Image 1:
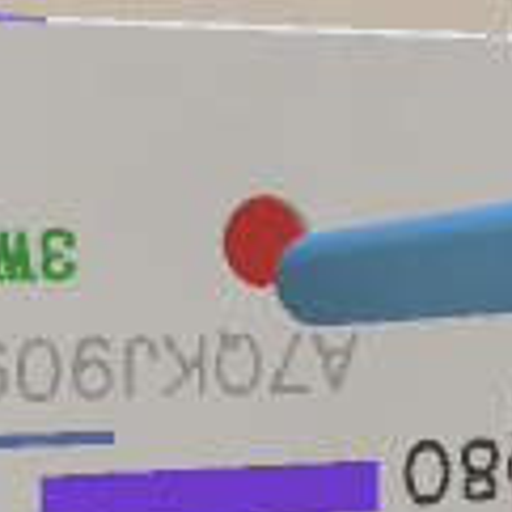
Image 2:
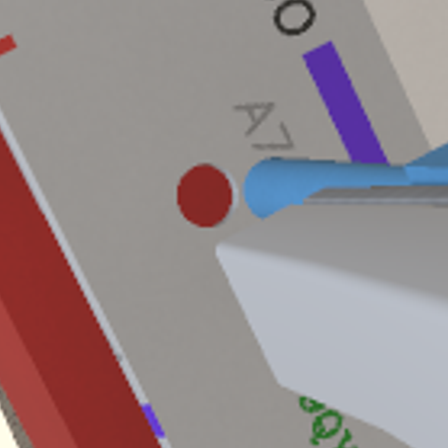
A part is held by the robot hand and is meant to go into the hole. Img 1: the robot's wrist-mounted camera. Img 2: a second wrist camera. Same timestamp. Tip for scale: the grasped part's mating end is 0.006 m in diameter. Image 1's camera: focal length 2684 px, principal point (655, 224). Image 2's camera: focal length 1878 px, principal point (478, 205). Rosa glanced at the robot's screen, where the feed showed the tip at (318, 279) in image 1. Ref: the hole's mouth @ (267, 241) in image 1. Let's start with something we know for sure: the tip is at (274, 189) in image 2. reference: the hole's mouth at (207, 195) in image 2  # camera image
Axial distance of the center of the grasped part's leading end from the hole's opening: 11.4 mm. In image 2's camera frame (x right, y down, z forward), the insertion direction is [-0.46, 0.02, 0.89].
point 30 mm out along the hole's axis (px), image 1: (454, 244)
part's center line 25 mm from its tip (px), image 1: (470, 262)
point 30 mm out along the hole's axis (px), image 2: (327, 186)
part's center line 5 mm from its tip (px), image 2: (292, 191)
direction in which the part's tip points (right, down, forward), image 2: [-0.43, -0.04, 0.90]
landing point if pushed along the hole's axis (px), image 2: (232, 192)
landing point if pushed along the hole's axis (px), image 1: (254, 276)

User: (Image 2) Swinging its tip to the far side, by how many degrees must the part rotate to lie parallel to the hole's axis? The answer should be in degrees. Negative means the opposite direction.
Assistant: -2

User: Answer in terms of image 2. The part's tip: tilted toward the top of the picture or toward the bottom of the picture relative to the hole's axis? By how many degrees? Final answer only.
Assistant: up, 4°

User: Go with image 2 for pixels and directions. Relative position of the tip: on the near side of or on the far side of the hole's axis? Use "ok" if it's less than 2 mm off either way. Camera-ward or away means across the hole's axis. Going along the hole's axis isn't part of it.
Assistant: far side
